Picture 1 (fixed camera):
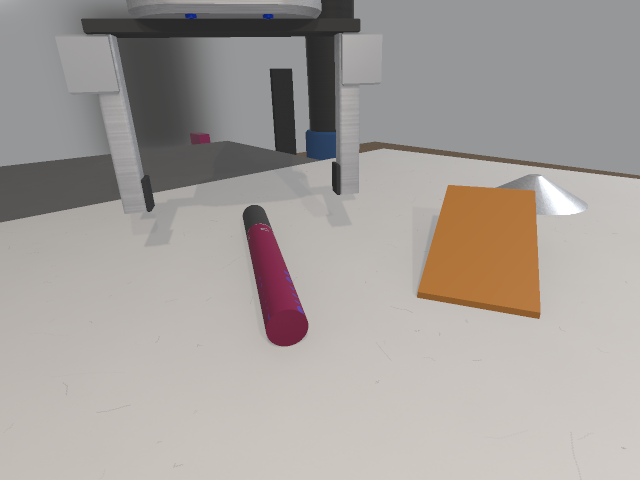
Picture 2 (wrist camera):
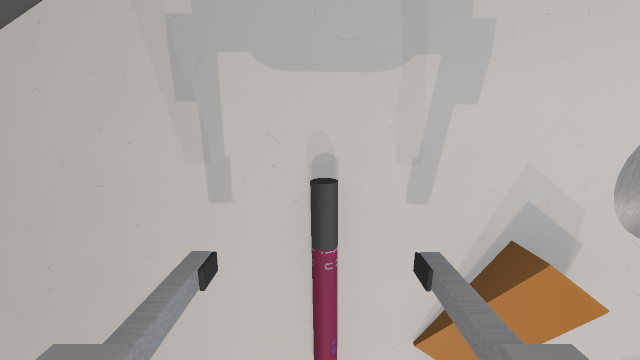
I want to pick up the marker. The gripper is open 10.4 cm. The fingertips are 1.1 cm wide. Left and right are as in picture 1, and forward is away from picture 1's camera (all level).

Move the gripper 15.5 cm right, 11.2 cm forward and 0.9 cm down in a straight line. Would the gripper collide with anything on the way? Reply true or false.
false
